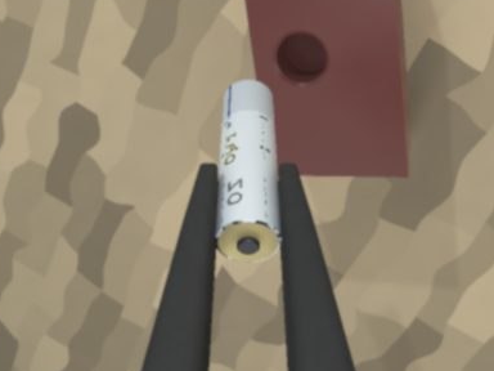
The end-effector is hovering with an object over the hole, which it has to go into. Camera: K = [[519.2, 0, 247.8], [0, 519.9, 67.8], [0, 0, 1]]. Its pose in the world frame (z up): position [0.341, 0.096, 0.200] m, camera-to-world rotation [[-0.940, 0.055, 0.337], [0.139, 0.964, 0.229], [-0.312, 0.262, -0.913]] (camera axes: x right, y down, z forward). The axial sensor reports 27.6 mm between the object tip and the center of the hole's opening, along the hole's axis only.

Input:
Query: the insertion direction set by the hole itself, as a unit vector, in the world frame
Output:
[0.00, 0.00, -1.00]

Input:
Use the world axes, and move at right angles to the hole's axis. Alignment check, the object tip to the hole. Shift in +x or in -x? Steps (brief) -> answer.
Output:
Move right ≈ 9.2 mm, along [-0.99, 0.15, 0.00]
Move down in the image ≈ -5.8 mm, along [0.15, 0.99, 0.00]
x: 9.2 × -0.99 + -5.8 × 0.15 = -10.0 mm
=> -x

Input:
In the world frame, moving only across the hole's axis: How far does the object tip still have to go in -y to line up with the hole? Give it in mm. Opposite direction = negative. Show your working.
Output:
Move right ≈ 9.2 mm, along [-0.99, 0.15, 0.00]
Move down in the image ≈ -5.8 mm, along [0.15, 0.99, 0.00]
y: 9.2 × 0.15 + -5.8 × 0.99 = -4.4 mm
=> 4.4

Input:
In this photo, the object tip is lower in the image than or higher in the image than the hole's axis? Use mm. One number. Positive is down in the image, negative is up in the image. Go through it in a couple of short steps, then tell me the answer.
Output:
Tip at [248, 98], hole at [300, 59]
Gap along the axis ≈ 27.6 mm
Pushed straight in, it lands at [273, 73]
Its miss has a component of 16.6 px down in the image
Scale that way ≈ 2.86 px/mm
Offset = 16.6 / 2.86 = 5.8 mm
=> 5.8

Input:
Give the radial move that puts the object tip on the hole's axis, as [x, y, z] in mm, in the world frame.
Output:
[-9.9, -4.4, 0.0]

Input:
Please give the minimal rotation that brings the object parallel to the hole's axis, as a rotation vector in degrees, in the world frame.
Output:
[21, 15, 0]

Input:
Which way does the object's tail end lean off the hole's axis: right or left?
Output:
Right

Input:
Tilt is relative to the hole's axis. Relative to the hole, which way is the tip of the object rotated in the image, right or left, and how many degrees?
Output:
Left, 17 degrees

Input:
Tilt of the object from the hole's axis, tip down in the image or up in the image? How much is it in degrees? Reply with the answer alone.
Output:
Up, 18 degrees

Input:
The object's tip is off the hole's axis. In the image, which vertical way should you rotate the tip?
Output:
Down
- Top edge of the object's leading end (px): [248, 79]
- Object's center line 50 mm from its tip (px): [248, 243]
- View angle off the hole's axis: 19 degrees
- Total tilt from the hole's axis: 26 degrees
